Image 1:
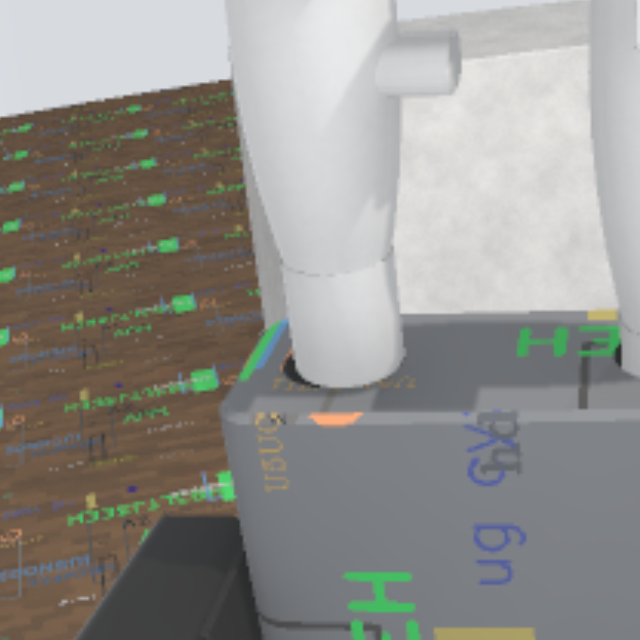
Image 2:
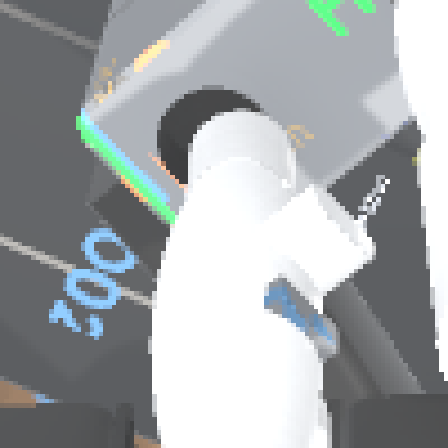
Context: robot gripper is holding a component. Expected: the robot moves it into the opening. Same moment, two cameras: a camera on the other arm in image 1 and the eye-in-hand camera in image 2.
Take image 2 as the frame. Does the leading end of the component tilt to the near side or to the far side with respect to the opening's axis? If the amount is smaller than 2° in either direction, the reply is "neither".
neither
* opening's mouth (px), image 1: [343, 360]
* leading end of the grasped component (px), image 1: [350, 362]
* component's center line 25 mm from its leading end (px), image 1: [314, 43]
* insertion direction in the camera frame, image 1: [0.06, 0.92, 0.40]
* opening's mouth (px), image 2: [215, 141]
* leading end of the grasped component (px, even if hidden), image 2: [240, 155]
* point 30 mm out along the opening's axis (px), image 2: [193, 329]
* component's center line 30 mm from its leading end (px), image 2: [237, 354]
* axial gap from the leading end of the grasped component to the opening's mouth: 1 mm
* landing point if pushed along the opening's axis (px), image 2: [241, 150]
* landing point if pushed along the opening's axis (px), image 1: [351, 371]

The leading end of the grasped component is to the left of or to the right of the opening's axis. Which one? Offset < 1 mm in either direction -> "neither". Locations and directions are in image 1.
neither
